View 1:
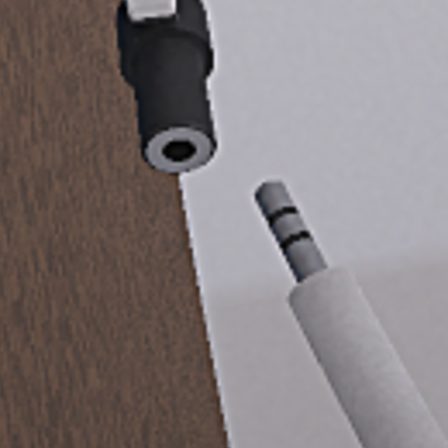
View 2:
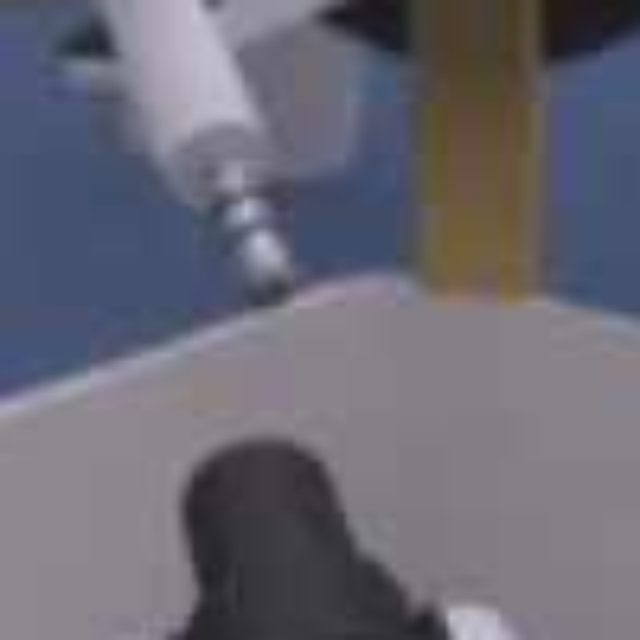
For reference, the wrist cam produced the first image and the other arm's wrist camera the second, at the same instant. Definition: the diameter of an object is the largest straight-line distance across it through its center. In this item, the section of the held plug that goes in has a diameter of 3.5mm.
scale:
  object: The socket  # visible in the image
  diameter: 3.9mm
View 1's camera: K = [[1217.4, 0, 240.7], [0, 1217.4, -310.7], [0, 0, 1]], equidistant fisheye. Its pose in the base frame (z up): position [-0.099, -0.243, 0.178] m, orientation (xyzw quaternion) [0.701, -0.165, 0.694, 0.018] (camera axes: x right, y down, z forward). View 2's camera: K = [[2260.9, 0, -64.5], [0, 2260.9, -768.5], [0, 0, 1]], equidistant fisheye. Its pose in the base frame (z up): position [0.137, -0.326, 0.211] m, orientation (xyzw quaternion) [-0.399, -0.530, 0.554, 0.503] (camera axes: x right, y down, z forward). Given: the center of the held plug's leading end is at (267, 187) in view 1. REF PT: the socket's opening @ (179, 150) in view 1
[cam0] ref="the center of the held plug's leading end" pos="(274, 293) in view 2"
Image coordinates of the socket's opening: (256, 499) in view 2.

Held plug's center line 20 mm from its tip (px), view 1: (345, 335)
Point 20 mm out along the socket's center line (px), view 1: (198, 287)
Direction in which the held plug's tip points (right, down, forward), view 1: [-0.36, -0.47, 0.81]
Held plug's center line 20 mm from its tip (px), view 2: (199, 118)
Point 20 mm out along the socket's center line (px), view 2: (212, 351)
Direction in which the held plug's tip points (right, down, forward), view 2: [0.12, 0.18, -0.98]
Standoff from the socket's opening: 9.7 mm
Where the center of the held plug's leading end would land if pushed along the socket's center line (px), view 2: (300, 364)
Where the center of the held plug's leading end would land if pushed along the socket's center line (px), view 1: (254, 125)

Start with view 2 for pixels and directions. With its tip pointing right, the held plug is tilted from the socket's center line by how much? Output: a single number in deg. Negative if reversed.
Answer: 2

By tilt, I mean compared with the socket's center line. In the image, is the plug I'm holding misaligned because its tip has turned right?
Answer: Yes

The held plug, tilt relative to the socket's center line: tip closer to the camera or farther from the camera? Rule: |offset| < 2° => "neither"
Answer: Farther

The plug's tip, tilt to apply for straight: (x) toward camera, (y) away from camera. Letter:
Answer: x

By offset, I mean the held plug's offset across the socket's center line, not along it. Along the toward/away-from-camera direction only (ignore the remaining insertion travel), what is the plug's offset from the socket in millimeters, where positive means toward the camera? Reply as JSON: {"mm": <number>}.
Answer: {"mm": 7.8}

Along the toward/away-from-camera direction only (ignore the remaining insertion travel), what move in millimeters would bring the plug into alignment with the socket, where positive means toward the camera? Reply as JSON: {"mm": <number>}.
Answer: {"mm": -7.8}

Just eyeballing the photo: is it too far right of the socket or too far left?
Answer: It's too far right.

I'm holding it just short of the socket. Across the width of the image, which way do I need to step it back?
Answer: To the left.
